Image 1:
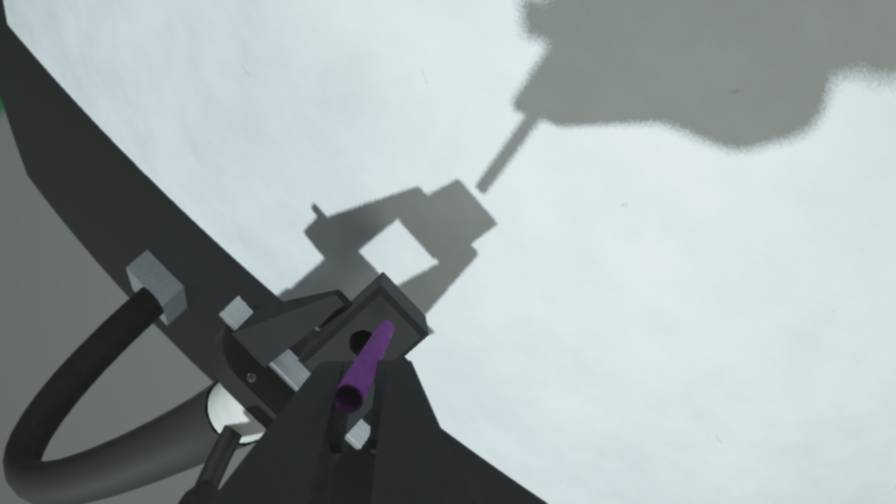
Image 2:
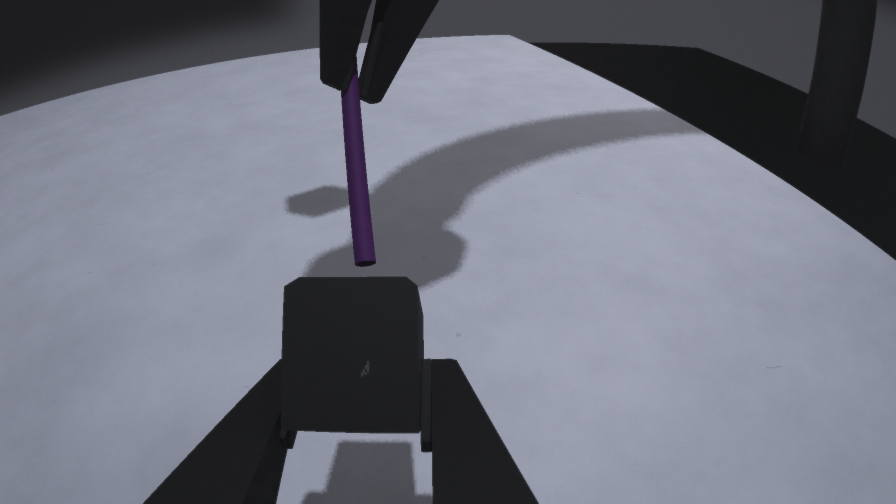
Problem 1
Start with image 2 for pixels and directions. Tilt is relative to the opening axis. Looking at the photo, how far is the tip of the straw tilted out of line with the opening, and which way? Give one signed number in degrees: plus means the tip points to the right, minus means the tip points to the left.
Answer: 7°
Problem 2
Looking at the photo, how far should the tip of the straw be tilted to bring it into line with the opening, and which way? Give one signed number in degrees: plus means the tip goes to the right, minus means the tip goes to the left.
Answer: -7°
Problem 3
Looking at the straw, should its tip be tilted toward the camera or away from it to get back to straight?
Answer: away
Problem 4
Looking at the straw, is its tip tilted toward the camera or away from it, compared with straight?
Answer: toward
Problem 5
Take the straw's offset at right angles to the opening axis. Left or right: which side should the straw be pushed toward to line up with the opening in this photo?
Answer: left
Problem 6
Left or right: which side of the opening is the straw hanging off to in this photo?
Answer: right
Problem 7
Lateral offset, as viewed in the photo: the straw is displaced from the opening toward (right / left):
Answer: Right
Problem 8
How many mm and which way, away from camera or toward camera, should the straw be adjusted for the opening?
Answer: 13.0 mm toward the camera.
